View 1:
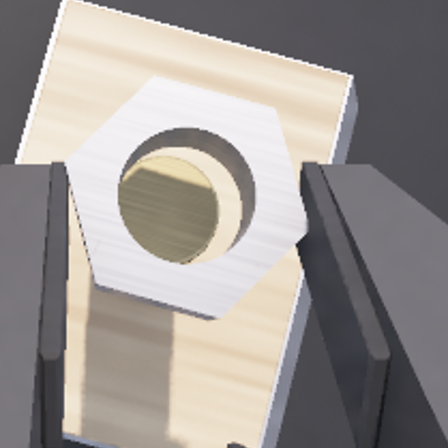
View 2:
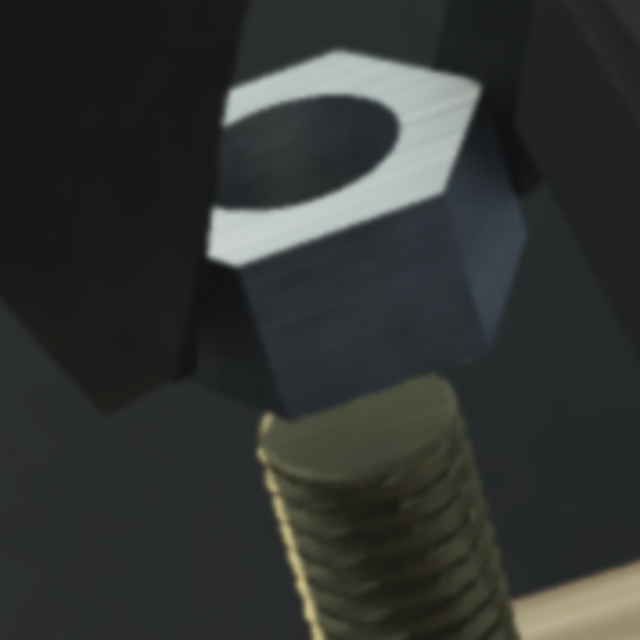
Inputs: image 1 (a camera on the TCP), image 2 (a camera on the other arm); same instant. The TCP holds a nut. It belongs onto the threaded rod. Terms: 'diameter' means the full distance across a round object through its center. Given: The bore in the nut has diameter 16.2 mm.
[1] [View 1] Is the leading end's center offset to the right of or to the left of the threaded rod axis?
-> Right
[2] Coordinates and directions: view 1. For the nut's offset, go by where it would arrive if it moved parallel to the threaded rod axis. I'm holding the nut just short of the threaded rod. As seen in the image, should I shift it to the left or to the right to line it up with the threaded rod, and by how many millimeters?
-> To the left, 1 mm
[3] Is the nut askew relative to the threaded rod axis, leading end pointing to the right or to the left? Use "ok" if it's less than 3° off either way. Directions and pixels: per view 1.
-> ok
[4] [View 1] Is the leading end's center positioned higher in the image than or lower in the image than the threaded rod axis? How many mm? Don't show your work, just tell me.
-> Lower, 1 mm
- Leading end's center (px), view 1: (178, 209)
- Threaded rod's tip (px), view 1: (164, 210)
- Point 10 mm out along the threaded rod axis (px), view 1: (172, 200)
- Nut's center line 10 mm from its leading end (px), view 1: (184, 199)
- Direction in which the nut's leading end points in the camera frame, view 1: [0.00, 0.15, 0.99]
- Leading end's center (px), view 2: (339, 304)
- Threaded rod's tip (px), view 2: (355, 415)
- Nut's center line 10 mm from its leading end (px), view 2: (304, 192)
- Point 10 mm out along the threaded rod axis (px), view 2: (325, 306)
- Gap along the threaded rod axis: 10 mm
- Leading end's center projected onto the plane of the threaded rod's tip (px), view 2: (371, 417)
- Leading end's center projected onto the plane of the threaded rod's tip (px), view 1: (169, 217)
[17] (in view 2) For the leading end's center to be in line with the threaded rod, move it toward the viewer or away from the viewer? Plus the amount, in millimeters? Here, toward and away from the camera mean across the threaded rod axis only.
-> Away, 1 mm
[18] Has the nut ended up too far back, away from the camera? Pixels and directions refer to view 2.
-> No
